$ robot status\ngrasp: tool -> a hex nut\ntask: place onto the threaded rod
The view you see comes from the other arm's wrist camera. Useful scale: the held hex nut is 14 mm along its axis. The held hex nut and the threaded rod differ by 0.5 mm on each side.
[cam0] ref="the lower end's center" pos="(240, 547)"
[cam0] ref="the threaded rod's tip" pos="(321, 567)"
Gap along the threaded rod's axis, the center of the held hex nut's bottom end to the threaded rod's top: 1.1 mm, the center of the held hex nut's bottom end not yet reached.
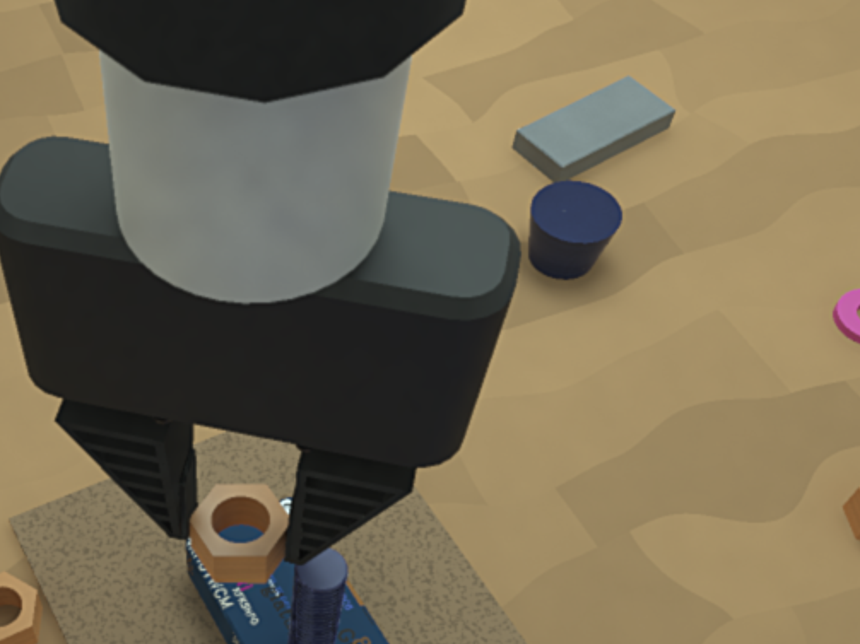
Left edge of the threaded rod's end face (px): (296, 566)
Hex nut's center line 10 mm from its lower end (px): (240, 527)
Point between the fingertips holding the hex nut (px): (240, 533)
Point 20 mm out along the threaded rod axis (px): (326, 530)
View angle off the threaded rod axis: 32°
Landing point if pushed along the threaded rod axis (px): (240, 549)
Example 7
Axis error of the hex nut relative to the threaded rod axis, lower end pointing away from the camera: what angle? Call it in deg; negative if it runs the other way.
-4
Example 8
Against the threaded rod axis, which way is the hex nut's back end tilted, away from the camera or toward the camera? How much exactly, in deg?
4° away
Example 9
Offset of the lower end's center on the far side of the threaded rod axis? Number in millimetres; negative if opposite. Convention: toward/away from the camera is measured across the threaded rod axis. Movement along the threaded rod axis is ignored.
4.4
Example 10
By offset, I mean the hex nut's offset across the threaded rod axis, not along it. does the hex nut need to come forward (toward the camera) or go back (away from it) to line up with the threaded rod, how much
forward, 4.4 mm
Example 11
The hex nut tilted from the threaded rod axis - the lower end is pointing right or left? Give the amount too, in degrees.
1° right
